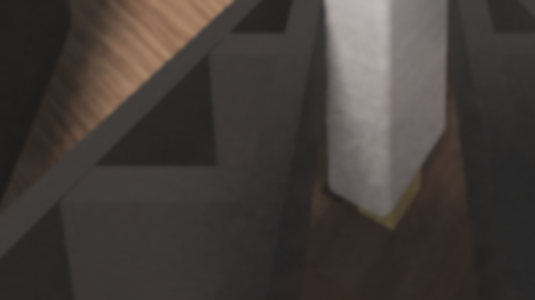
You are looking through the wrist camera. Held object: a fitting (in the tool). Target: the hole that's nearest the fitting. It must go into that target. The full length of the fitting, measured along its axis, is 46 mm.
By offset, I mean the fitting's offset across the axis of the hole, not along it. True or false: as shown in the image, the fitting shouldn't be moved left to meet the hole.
False
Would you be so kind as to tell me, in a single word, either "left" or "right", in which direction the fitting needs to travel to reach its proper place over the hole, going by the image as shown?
left
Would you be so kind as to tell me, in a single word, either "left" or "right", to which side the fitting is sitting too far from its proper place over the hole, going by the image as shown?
right
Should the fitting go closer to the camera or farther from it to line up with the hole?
Farther
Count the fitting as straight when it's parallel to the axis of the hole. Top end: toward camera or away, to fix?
toward
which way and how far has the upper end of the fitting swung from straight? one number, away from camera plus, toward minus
+7.0°
